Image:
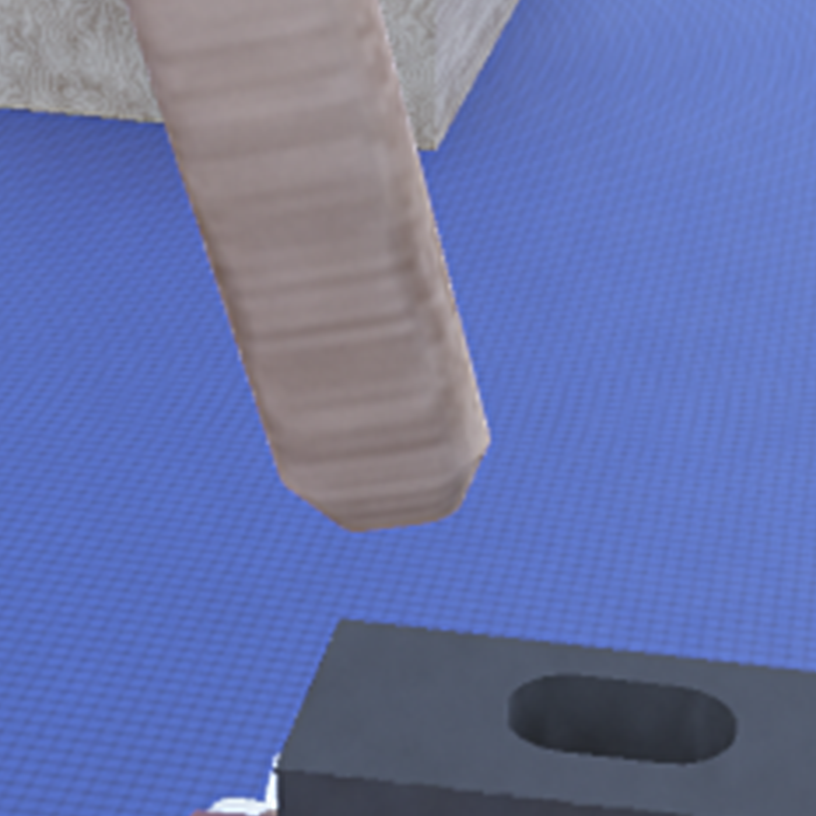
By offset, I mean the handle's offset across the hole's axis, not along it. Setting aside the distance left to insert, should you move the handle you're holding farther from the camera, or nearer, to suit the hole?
Nearer
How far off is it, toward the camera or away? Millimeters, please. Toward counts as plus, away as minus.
-8.6 mm
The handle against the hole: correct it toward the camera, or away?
toward the camera
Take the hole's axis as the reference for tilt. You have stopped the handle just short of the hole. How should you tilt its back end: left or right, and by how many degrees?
Right, 14°
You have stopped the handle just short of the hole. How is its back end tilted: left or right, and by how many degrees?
Left, 14°
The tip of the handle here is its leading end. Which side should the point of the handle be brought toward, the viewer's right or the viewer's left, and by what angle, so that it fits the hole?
The viewer's left, 14°
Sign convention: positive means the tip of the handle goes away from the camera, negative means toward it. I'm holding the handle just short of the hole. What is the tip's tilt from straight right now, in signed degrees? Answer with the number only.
-2
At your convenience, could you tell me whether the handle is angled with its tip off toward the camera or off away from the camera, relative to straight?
Toward
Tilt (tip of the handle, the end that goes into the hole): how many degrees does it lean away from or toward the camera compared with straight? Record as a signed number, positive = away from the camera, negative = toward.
-2°
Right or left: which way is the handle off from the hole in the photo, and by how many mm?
Left, 14.7 mm
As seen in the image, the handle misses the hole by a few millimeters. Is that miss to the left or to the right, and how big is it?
To the left, 14.7 mm
